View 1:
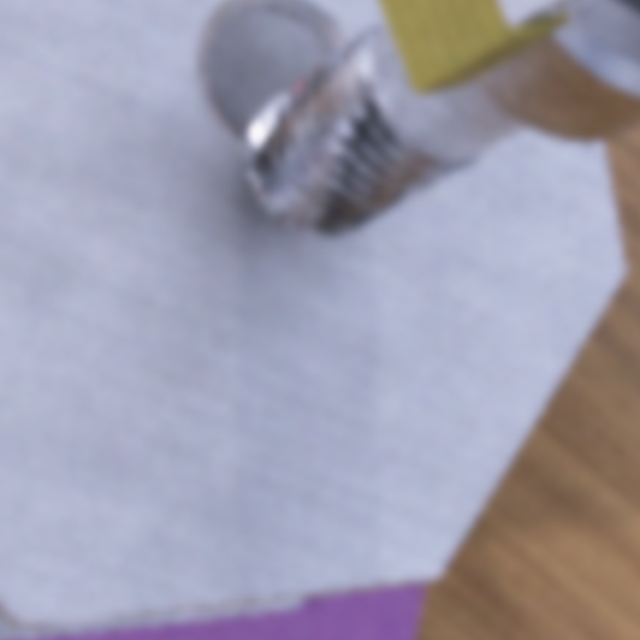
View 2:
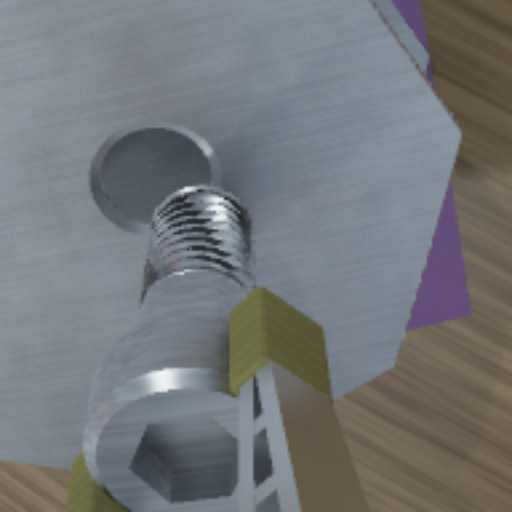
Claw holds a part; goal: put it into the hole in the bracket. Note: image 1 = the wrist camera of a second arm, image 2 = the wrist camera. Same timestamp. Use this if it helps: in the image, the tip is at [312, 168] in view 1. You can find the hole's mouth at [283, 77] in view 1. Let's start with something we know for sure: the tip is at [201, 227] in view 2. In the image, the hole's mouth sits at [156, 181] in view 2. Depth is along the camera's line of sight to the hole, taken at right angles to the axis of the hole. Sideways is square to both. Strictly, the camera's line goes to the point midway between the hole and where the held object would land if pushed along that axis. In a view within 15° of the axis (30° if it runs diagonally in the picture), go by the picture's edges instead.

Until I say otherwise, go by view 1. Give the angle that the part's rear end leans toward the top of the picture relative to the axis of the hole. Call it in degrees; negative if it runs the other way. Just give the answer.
2
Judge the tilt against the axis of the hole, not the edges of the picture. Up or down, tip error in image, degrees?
Down 2°
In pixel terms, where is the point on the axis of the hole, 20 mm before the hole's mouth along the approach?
[364, 23]
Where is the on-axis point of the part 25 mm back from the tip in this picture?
[417, 97]
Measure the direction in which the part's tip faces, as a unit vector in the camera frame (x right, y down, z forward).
[-0.49, 0.23, 0.84]
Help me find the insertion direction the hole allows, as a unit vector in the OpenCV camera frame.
[-0.50, 0.18, 0.85]
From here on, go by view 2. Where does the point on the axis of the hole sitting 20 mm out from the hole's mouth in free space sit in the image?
[152, 238]
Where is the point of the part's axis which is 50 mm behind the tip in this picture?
[193, 389]
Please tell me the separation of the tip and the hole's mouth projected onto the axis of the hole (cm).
0.15 cm
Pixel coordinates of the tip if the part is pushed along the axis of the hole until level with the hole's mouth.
[201, 223]
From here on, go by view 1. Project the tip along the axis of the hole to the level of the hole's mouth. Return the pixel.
[306, 171]
